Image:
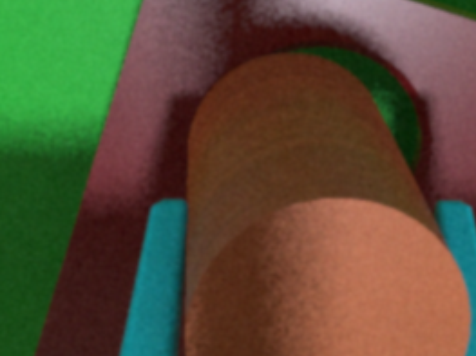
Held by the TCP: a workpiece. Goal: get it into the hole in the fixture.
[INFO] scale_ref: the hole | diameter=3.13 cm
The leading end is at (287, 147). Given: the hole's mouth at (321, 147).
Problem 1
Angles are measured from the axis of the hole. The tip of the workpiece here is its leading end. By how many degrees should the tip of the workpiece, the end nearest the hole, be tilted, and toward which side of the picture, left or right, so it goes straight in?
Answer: 4.6° to the right
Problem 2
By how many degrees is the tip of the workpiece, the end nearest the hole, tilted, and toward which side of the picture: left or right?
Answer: 4.6° to the left
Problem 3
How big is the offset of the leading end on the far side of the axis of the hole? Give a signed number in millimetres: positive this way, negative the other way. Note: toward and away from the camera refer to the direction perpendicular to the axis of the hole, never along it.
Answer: -0.7
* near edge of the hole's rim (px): (317, 50)
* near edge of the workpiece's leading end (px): (283, 53)
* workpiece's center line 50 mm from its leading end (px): (325, 310)
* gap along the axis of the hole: 1.4 mm
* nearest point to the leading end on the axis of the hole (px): (321, 150)
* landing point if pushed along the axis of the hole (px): (287, 144)
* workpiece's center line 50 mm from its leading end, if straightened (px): (288, 312)
